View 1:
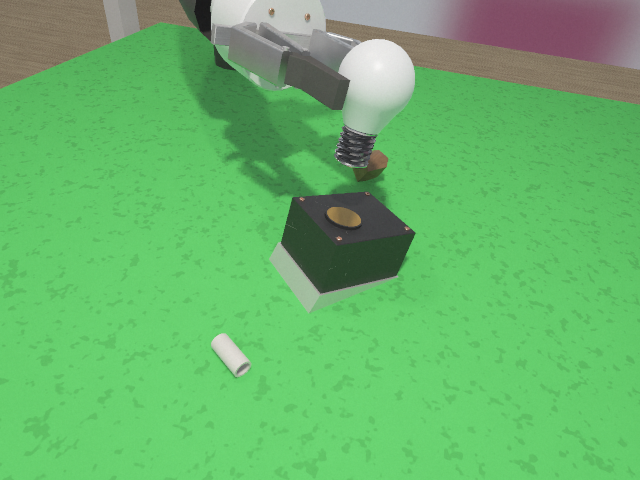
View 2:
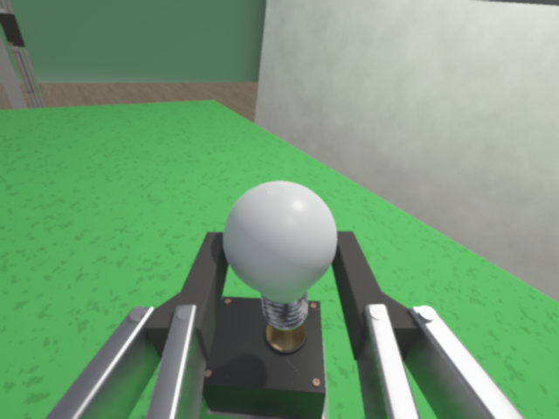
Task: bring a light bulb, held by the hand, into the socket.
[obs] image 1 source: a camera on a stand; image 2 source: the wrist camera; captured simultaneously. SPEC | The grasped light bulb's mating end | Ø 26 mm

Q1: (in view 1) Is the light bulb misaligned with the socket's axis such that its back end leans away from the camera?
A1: Yes

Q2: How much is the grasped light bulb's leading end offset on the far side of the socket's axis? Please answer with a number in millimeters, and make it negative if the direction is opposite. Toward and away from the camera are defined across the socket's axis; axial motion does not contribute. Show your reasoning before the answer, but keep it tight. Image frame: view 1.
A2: View 1: leading end at [350, 161], socket at [344, 216]
View 2: leading end at [285, 310], socket at [285, 331]
Let g be the gap along the axis, d the offset away from view 1's camera, and s the offset to the right in view 1
s ≈ -8.3 mm
In view 1 it looks 38.8 mm out along the axis: 0.88 g + 0.48 d + 0.01 s = 38.8
In view 2 it looks 11.1 mm out along the axis: 0.51 g - 0.57 d + 0.65 s = 11.1
Solving: g = 40.3 mm, d = 7.1 mm
Final answer: 7.1
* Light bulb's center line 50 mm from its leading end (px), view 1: [372, 91]
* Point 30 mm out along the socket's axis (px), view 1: [355, 181]
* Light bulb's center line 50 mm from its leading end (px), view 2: [280, 247]
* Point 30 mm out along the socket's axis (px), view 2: [284, 304]
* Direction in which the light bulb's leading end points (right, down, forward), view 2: [0.08, 0.81, 0.58]
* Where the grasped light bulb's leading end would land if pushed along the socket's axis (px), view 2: [286, 346]
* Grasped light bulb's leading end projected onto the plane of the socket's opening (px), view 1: [335, 208]

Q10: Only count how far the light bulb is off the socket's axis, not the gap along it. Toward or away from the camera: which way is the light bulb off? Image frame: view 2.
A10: Toward the camera

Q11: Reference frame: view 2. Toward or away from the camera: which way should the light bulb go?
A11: Away from the camera

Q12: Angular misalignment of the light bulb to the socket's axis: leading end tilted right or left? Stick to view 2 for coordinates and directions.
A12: Right

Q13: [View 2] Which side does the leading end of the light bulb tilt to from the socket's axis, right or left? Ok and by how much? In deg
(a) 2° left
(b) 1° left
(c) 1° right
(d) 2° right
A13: d
